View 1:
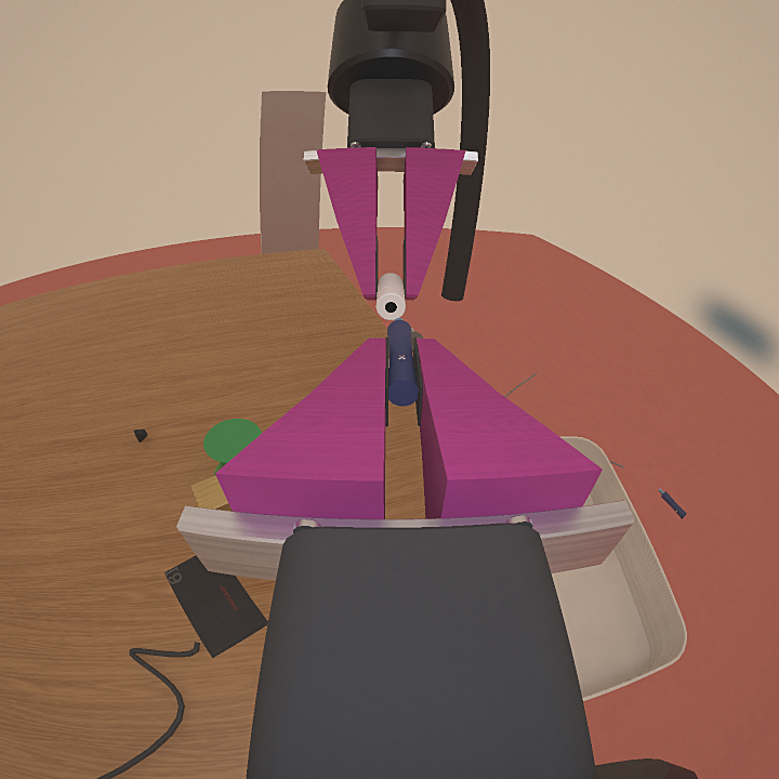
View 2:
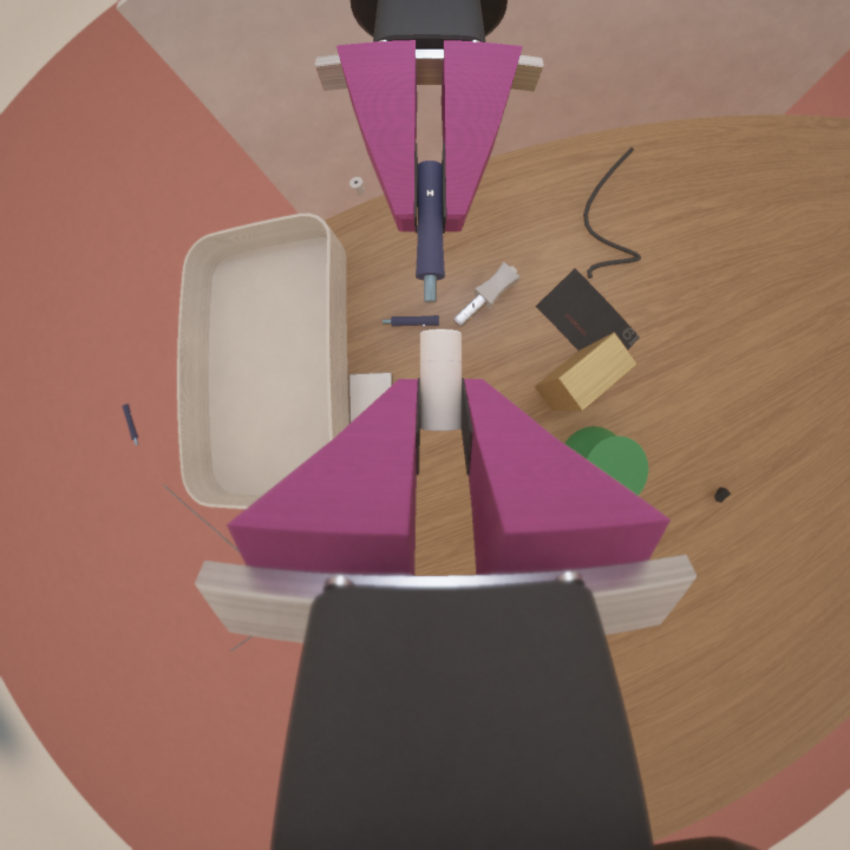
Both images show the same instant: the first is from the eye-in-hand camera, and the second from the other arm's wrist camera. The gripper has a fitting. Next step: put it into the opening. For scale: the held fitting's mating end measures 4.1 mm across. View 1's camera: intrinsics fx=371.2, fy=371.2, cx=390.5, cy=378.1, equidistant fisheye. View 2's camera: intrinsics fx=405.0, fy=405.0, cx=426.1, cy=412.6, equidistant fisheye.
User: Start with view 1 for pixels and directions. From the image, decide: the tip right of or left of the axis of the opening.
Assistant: Right
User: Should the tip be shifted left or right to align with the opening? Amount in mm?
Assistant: 3.0 mm left
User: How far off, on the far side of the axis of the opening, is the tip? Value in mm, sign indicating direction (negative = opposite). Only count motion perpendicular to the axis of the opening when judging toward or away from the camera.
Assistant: 2.3
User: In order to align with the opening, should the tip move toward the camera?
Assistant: Yes
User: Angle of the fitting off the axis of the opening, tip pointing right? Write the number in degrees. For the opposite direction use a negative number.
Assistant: 0
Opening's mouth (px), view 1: [390, 307]
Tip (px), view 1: [398, 322]
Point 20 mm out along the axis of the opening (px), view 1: [391, 327]
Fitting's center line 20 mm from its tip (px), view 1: [400, 345]
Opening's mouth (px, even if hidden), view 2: [440, 332]
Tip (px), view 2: [430, 301]
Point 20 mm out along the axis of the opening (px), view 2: [440, 269]
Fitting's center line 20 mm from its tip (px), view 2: [430, 241]
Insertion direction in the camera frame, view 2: [0.00, 1.00, 0.05]
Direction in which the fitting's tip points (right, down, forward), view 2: [0.00, 1.00, 0.05]
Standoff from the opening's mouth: 10.1 mm
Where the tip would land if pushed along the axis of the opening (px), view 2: [430, 333]
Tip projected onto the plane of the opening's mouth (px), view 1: [398, 312]
